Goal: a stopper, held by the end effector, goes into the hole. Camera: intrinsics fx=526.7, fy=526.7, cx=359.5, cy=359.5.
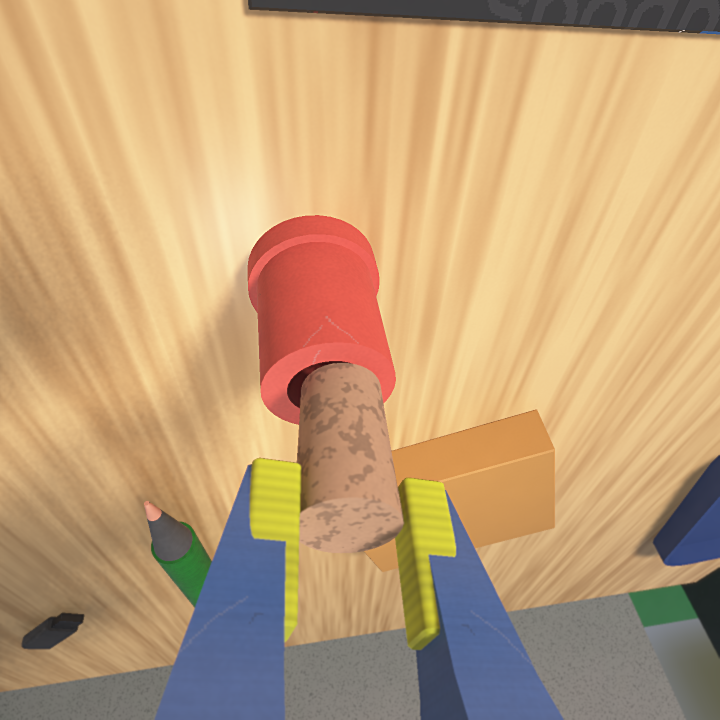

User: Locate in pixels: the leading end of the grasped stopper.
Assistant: [341, 391]
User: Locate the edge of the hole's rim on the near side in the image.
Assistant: [324, 361]
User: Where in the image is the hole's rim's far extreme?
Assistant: [333, 412]
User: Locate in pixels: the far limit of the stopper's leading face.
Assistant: [344, 416]
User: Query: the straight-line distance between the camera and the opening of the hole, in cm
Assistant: 10.8 cm
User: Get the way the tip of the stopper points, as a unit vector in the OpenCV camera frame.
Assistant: [-0.06, -0.70, 0.72]
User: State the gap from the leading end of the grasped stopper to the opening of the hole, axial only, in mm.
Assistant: 2 mm
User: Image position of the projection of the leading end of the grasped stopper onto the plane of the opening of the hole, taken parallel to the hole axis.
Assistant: [339, 383]
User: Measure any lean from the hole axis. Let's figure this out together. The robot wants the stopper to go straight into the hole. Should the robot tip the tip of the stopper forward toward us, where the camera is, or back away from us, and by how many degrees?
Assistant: Forward toward us, 6 degrees.
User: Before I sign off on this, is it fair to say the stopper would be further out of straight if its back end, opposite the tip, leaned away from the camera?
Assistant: No
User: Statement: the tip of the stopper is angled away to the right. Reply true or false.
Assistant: true
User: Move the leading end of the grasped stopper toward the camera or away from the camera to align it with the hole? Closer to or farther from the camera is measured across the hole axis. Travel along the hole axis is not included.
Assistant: away
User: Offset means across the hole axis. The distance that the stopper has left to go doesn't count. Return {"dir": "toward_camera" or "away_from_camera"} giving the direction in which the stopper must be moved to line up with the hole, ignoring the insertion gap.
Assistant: {"dir": "away_from_camera"}
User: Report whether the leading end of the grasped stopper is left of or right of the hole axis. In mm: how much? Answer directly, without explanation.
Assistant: right, 2 mm
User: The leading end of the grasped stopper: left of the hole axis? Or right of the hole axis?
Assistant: right
